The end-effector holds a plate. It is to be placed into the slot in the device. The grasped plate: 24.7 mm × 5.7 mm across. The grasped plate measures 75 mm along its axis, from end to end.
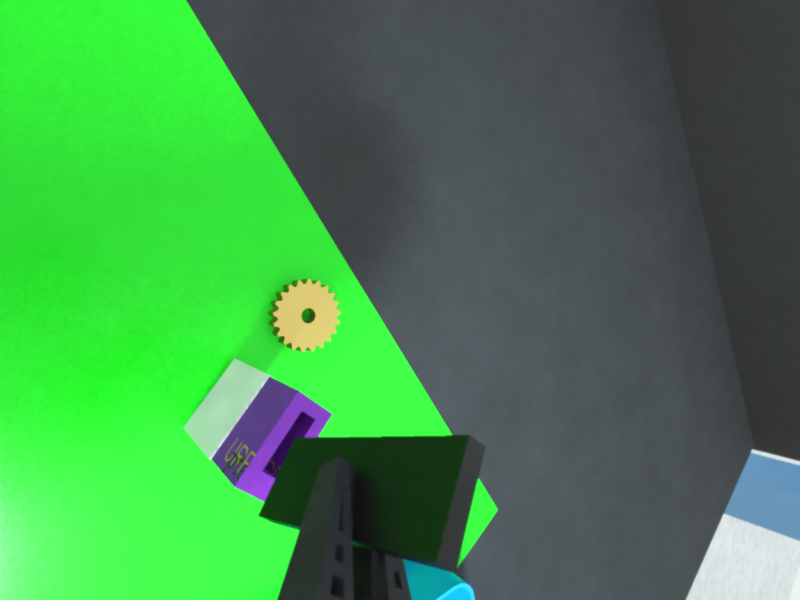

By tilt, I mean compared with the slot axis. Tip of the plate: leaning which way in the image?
Left

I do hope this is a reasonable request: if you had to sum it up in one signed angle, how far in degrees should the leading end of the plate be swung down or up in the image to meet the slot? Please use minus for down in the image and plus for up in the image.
+15°

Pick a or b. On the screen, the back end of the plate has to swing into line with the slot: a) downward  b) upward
a

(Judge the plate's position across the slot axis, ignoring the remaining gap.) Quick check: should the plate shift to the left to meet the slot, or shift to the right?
It should shift to the right.

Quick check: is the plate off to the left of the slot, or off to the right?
It's off to the left.
